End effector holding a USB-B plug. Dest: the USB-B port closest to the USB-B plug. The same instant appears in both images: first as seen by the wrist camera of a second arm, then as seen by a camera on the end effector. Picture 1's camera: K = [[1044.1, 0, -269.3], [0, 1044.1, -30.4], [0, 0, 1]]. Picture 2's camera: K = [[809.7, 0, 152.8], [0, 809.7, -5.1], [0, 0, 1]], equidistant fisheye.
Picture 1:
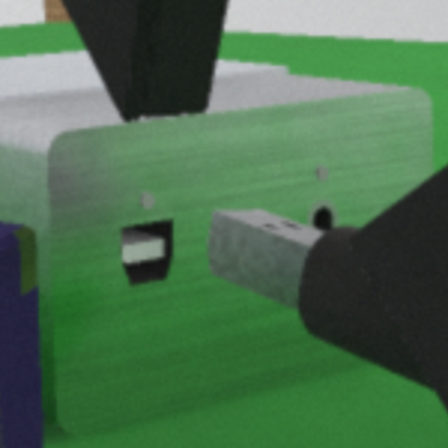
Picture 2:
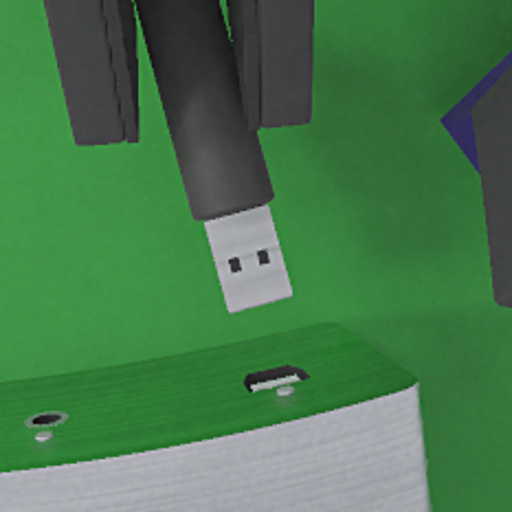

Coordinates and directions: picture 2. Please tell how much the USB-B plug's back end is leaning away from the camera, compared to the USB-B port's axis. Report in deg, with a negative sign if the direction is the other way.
5.8
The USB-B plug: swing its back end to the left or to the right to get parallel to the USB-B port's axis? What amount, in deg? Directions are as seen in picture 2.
right, 5.6°
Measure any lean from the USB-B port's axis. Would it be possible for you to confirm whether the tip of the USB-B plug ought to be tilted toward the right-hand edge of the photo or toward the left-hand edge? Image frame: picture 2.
It ought to be tilted toward the left-hand edge.
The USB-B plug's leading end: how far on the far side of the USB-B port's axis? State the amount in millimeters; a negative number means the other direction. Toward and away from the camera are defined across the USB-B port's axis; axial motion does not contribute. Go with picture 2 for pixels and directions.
-4.3
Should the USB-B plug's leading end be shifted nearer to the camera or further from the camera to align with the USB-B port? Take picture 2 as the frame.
further
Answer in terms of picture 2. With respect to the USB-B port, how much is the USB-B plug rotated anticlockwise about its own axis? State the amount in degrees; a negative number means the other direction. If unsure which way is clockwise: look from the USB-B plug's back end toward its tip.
-7.7
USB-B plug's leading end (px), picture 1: [230, 240]
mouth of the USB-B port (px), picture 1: [147, 252]
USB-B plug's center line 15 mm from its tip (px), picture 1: [358, 291]
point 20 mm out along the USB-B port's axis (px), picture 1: [286, 299]
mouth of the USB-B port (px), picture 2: [273, 377]
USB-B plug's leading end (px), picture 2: [259, 301]
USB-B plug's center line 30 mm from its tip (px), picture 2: [197, 74]
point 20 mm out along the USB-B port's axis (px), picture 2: [250, 234]
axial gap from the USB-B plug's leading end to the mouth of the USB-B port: 11.9 mm
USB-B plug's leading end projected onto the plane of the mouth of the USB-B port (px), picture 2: [273, 388]
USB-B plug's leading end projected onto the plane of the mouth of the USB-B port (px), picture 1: [153, 217]
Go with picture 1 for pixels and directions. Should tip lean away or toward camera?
away
